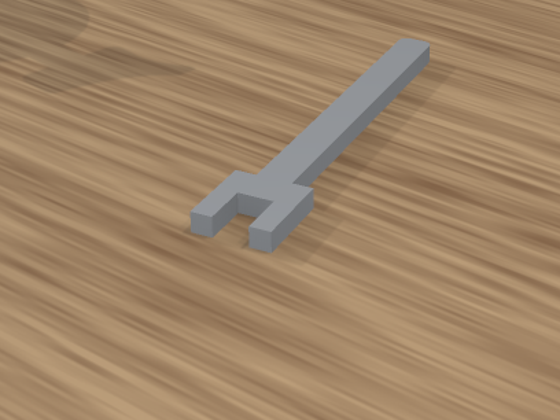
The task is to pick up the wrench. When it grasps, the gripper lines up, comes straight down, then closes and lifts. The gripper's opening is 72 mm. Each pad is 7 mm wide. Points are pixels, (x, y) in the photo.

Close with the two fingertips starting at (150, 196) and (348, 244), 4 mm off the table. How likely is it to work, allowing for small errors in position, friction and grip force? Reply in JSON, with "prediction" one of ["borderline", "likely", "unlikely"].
{"prediction": "likely"}
